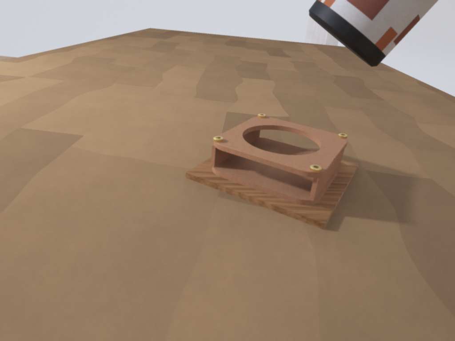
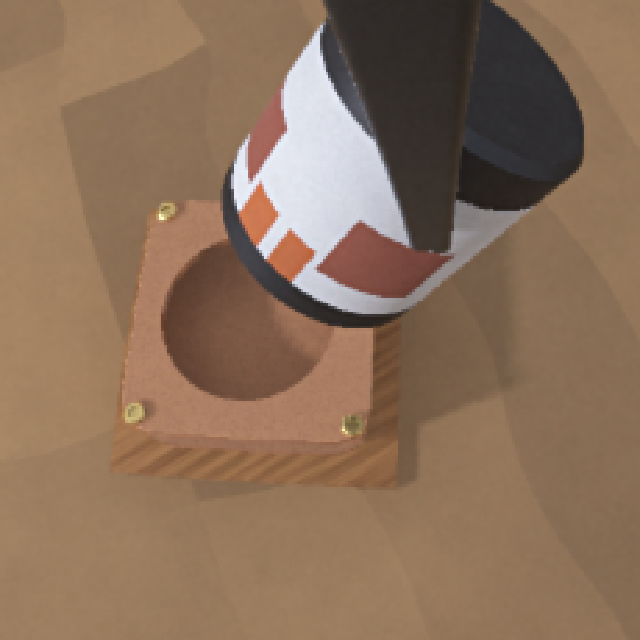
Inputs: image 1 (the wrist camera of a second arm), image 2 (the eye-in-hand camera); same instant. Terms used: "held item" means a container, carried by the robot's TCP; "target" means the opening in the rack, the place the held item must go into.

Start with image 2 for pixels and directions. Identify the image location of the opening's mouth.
(246, 314)
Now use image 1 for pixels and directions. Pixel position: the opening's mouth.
(281, 138)
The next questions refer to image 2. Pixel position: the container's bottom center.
(325, 230)
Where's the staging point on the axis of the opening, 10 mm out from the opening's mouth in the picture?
(242, 302)
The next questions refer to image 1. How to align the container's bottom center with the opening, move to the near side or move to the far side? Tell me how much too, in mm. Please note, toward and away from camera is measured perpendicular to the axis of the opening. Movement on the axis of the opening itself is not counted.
far side, 14 mm
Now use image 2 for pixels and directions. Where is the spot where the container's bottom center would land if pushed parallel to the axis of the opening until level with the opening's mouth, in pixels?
(330, 337)
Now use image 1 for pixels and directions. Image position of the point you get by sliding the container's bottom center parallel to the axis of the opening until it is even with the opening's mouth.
(315, 151)
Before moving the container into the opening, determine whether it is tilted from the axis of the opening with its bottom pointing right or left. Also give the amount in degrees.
left, 30°
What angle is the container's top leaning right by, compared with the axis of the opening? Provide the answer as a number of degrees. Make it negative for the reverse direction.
30
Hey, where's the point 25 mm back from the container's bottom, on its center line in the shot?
(373, 2)
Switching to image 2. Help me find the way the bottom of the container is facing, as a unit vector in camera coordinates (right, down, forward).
[-0.59, 0.41, 0.69]
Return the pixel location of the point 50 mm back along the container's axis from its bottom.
(462, 77)
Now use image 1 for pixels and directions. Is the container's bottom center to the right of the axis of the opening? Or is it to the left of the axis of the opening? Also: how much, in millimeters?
right, 25 mm
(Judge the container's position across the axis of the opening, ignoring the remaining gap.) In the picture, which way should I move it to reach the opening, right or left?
left
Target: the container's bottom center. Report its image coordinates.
(340, 41)
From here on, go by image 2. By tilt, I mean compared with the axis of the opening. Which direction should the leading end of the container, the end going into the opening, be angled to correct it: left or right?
right
